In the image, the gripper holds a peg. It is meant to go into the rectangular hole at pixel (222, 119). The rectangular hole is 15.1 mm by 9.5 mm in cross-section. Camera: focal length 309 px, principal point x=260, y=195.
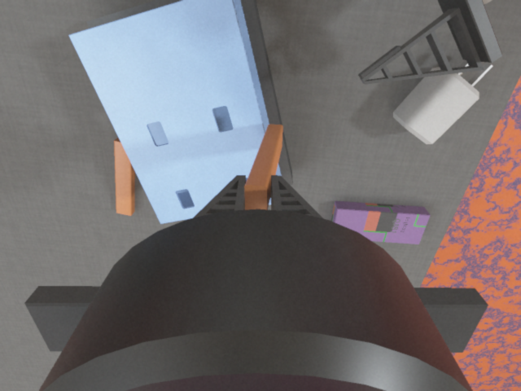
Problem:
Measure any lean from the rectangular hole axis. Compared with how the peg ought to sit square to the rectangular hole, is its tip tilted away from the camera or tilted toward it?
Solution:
Toward it
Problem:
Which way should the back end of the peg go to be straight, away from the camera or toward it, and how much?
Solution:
Toward the camera, 2.3 degrees.
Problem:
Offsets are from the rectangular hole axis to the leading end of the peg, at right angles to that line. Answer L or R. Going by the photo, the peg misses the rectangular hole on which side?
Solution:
R
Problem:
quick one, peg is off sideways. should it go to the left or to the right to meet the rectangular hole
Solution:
to the left
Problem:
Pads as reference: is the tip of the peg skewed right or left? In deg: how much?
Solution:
8.4 deg right
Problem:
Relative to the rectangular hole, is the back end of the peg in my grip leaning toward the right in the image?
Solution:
No
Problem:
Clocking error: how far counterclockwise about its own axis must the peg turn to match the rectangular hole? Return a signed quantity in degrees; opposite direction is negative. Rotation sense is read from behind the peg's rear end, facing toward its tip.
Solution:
14.2
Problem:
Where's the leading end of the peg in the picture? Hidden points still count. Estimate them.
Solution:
x=274, y=136
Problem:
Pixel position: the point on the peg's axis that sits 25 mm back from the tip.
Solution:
x=270, y=152
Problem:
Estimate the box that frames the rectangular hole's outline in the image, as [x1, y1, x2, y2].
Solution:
[211, 105, 233, 132]
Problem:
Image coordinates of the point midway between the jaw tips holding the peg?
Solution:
x=258, y=186
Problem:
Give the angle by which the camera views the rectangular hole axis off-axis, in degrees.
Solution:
19.3
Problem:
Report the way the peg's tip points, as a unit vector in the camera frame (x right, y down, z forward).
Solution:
[0.14, -0.51, 0.84]
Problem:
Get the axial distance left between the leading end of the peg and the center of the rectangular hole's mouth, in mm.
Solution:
4
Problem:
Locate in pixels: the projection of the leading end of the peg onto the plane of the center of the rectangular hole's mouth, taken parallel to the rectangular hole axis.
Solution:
x=275, y=134
